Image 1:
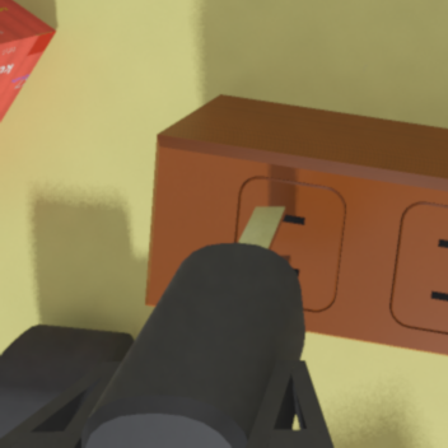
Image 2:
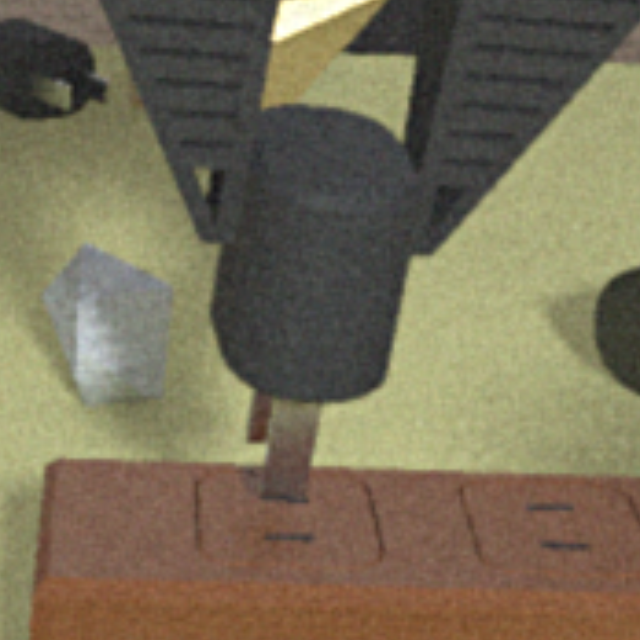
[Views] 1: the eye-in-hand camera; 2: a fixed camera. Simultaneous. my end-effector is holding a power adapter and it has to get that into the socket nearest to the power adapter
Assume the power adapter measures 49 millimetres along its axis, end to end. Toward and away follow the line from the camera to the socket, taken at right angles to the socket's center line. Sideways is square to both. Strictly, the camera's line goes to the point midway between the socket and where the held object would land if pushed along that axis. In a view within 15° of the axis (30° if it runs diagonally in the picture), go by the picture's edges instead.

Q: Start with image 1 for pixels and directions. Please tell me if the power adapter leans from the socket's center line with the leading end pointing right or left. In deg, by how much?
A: 9 degrees left
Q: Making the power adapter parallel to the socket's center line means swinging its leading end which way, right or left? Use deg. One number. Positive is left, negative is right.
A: -9
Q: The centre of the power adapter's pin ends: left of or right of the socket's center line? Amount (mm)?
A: 3.9 mm left
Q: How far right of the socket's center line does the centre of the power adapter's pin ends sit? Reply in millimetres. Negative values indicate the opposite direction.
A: -3.9
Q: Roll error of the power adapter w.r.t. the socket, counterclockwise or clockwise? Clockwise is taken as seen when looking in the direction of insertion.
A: counterclockwise
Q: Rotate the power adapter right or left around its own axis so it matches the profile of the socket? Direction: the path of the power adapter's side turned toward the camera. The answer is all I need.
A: right
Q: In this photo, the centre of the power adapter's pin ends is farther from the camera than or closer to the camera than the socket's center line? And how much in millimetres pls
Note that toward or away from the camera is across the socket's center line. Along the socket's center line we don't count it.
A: 4.3 mm closer
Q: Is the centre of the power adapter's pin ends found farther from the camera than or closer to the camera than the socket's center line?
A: closer
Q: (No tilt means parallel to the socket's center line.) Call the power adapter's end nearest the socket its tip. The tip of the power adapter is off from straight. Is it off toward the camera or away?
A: toward
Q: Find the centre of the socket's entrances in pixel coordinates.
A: (287, 245)
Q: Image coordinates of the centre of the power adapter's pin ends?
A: (274, 233)
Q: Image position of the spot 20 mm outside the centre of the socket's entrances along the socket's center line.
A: (251, 303)
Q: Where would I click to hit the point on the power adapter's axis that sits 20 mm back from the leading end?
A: (242, 309)
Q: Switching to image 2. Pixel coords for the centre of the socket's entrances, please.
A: (286, 518)
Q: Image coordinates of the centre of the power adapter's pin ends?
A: (274, 468)
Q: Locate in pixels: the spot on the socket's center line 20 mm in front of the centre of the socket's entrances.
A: (295, 379)
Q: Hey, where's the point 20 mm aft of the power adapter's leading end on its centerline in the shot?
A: (297, 341)
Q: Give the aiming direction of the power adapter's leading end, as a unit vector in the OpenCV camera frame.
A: [-0.16, 0.89, 0.42]
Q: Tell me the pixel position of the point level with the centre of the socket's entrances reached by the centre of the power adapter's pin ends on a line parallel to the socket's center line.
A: (272, 501)
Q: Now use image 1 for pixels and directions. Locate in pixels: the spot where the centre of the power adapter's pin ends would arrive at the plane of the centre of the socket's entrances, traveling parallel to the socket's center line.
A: (282, 221)
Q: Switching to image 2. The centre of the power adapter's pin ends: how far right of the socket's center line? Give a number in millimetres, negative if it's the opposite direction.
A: -2.2
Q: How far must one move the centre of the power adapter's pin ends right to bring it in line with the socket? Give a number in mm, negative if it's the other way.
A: +2.2
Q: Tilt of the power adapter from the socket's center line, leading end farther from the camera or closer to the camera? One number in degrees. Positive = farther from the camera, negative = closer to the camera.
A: +9
